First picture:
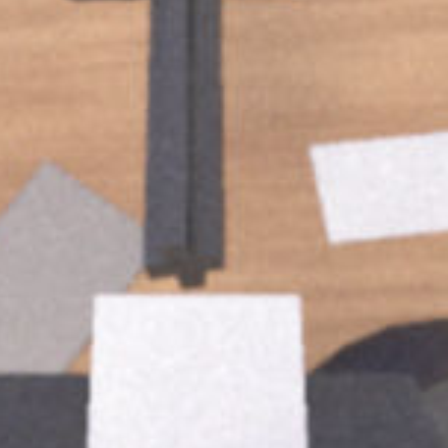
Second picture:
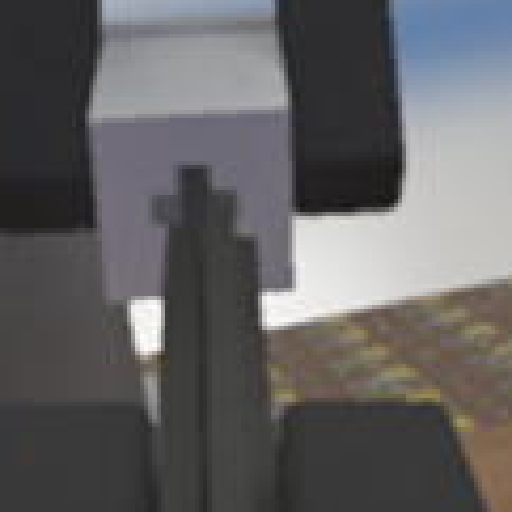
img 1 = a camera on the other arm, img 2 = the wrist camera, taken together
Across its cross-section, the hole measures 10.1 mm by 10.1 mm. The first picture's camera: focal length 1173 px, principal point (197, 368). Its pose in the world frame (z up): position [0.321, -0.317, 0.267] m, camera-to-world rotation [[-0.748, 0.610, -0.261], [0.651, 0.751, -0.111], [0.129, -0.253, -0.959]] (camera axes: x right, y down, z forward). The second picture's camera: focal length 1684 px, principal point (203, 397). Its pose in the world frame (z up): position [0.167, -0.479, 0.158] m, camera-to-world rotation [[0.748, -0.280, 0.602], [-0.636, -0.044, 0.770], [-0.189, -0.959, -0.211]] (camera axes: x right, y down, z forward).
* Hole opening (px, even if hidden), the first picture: (197, 347)
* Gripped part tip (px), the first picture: (184, 267)
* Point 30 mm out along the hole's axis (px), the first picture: (197, 143)
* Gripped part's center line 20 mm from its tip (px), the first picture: (185, 137)
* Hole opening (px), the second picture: (195, 208)
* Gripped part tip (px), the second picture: (210, 243)
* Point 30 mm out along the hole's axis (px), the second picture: (195, 318)
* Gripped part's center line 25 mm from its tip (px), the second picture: (212, 344)
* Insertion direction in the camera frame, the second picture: [0.00, -0.45, 0.89]
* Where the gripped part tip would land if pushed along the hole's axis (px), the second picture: (209, 207)
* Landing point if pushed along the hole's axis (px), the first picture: (183, 347)
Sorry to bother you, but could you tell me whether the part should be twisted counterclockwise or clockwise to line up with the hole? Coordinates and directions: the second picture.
Counterclockwise
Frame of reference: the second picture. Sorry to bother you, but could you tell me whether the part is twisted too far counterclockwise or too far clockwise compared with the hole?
Clockwise
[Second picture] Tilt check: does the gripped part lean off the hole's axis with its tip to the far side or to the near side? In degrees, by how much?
0°
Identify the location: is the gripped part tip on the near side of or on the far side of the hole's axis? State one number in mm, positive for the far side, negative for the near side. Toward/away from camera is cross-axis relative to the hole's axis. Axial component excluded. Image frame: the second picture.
-0.1
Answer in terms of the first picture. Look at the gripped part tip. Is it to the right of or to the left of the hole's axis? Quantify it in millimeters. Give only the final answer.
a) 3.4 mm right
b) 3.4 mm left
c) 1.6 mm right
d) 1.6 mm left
d
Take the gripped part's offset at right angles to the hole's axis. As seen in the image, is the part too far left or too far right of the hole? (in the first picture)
Too far left
